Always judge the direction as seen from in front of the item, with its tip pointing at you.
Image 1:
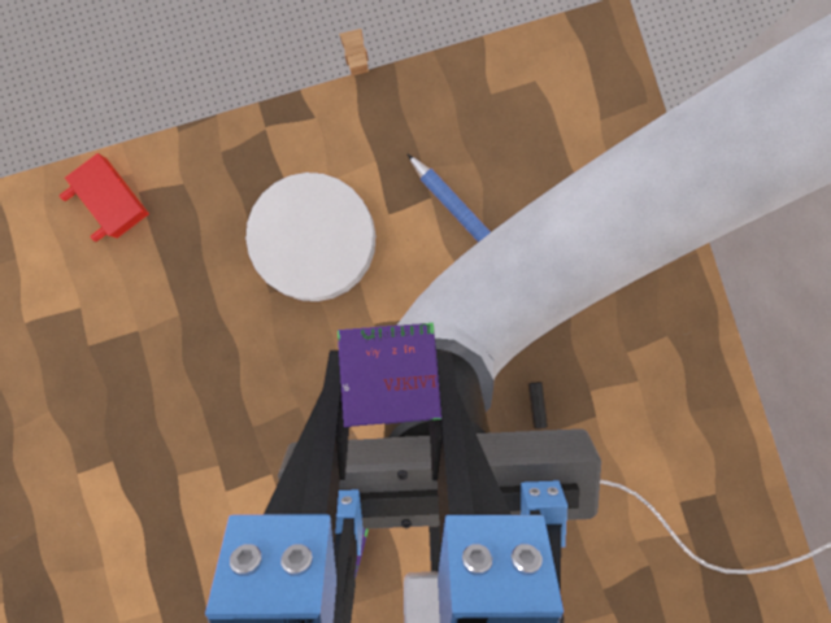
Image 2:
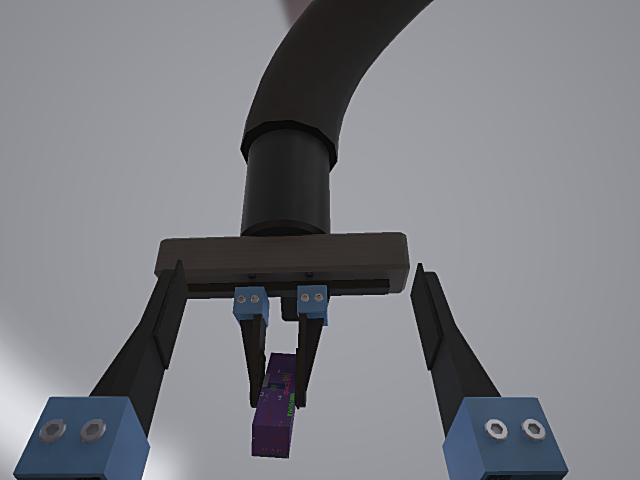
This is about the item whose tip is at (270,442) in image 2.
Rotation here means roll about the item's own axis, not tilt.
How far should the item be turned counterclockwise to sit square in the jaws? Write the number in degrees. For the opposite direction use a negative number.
5
